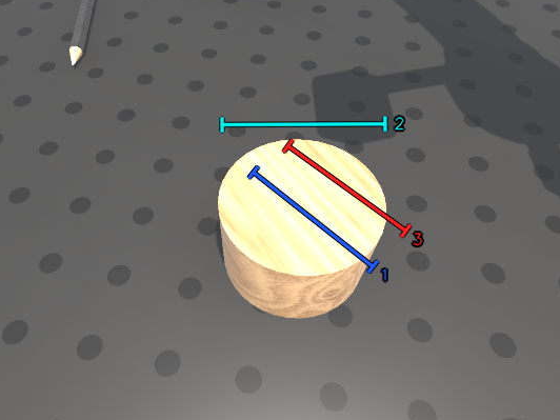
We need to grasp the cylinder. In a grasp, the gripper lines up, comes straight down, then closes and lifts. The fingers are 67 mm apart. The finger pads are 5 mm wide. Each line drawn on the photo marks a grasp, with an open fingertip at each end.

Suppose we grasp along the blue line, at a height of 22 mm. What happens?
It's held firmly, and lifts cleanly.
